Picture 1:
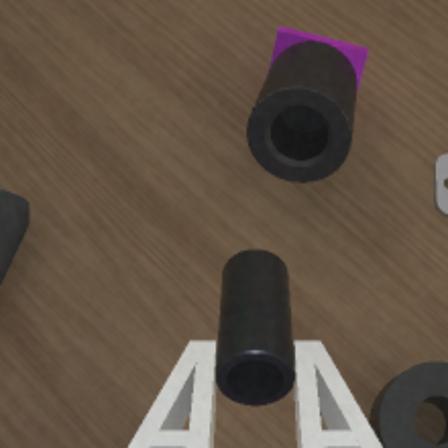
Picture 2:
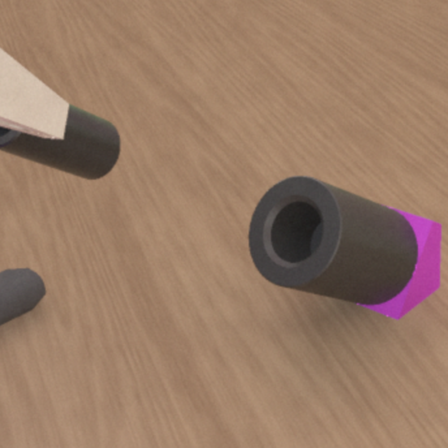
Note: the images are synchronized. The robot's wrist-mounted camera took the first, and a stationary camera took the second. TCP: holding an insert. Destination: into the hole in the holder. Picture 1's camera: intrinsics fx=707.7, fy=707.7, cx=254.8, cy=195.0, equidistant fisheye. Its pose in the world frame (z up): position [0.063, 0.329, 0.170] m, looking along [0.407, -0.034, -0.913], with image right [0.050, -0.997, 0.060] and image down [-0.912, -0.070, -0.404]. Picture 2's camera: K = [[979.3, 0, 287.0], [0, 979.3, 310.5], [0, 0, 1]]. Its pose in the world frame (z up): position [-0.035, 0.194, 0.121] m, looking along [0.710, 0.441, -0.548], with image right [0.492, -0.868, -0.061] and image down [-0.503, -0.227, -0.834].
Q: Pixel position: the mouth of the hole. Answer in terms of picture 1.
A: (298, 136)

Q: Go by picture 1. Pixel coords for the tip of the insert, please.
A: (255, 276)

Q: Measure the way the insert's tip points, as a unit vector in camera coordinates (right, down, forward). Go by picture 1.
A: [0.00, -0.50, 0.87]

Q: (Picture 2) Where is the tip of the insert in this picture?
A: (94, 149)

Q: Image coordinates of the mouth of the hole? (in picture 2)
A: (292, 231)

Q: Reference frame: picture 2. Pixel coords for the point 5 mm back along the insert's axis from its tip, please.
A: (79, 143)

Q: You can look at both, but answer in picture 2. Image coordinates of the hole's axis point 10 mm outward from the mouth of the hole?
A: (270, 224)

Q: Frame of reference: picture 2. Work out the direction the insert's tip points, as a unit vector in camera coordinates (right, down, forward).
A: [0.43, 0.08, 0.90]

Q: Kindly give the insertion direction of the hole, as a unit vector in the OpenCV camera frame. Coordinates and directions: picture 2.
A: [0.57, 0.11, 0.82]

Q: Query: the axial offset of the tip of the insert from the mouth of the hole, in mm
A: 71.8 mm

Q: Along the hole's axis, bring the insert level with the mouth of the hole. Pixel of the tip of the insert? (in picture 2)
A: (294, 215)

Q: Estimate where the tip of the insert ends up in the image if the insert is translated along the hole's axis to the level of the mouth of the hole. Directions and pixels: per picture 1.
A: (298, 122)

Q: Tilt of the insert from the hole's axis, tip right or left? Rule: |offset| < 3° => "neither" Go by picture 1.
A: left

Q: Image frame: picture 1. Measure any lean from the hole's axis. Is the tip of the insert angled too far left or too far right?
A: Too far left

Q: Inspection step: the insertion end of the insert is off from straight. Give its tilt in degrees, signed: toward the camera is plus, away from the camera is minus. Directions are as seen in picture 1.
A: -2°

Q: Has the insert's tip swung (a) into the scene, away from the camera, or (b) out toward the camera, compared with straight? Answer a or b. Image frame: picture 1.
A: a

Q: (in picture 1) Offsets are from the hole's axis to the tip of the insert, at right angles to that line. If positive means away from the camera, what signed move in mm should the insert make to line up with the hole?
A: +4.1 mm

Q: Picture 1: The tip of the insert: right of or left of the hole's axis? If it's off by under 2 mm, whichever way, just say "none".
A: none

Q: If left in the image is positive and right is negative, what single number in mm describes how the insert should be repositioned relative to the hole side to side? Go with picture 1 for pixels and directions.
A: -1.2 mm

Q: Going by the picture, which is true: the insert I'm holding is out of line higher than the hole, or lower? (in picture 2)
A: higher
